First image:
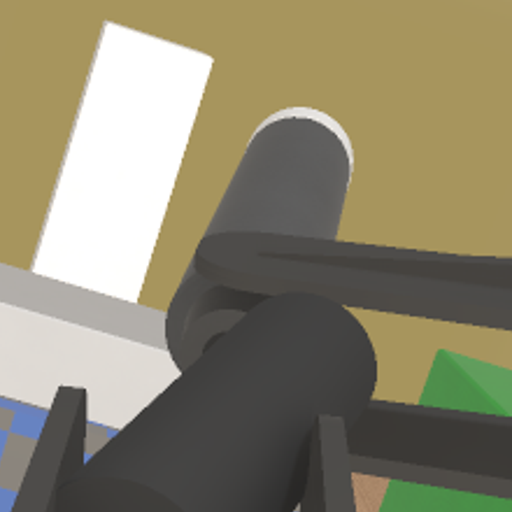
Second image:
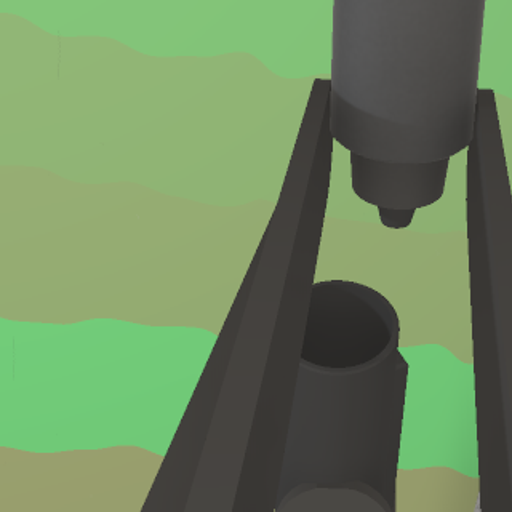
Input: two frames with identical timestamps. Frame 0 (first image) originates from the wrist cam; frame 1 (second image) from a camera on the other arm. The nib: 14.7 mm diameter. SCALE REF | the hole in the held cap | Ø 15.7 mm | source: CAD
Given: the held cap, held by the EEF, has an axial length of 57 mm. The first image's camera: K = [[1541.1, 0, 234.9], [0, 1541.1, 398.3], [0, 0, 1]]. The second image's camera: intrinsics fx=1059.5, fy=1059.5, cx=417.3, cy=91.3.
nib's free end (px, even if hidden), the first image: [224, 374]
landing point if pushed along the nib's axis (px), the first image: [311, 330]
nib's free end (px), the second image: [395, 220]

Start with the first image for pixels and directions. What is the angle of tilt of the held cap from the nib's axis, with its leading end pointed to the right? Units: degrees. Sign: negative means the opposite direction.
11.2

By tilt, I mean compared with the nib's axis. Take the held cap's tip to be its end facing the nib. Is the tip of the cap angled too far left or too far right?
Too far right

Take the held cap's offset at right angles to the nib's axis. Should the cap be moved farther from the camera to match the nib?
Yes

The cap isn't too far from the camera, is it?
No, it isn't.

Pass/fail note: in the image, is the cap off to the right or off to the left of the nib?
Off to the right

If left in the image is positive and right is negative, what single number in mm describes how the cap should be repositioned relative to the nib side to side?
+8.8 mm
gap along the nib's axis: 11.4 mm
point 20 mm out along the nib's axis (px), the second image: [389, 332]
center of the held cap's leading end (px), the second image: [337, 324]
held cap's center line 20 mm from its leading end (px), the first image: [251, 423]
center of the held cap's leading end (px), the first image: [303, 364]
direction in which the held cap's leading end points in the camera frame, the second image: [0.08, -0.81, -0.58]
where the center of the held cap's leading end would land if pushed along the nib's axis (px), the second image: [340, 255]
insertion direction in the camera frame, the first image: [0.12, -0.38, 0.92]
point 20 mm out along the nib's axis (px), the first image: [201, 439]
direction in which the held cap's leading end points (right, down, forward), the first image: [0.31, -0.33, 0.89]

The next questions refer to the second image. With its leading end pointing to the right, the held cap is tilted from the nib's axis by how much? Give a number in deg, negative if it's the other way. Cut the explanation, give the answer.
0.8
